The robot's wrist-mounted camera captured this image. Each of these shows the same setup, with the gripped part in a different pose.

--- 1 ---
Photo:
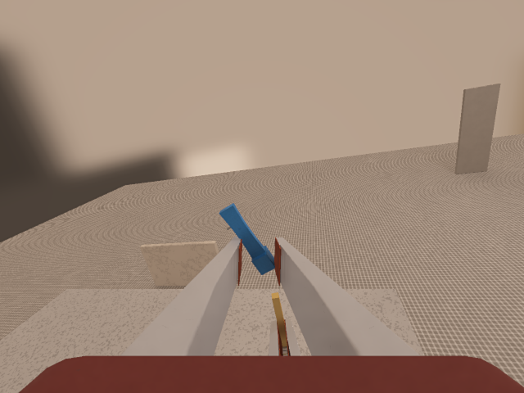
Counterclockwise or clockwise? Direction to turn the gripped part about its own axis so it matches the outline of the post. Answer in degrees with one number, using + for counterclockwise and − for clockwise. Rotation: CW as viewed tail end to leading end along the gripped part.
-1
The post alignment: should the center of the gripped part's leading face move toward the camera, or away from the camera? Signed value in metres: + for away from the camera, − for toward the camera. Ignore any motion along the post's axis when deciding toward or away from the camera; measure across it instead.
+0.006
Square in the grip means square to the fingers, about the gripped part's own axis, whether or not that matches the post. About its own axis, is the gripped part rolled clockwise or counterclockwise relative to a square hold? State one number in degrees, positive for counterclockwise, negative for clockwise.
-1
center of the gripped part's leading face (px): [268, 266]
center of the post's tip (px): [275, 295]
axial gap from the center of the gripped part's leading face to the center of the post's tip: 0.032 m

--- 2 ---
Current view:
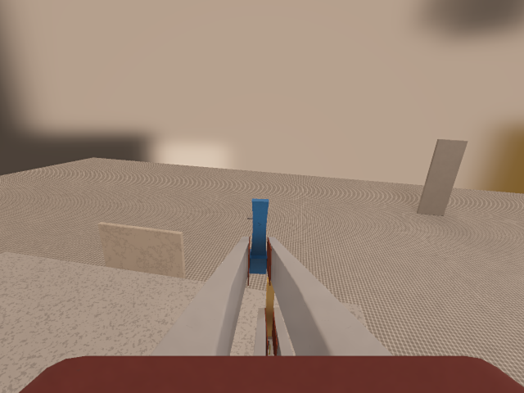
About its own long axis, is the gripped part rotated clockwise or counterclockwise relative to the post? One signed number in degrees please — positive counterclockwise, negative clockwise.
-1
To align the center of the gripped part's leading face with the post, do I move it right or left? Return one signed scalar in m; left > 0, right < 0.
-0.010
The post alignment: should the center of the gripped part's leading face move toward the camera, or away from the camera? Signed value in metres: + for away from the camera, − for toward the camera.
+0.002
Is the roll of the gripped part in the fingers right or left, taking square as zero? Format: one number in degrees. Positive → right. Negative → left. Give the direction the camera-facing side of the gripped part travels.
0
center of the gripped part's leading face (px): [257, 268]
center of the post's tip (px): [271, 279]
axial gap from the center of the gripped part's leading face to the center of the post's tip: 0.010 m
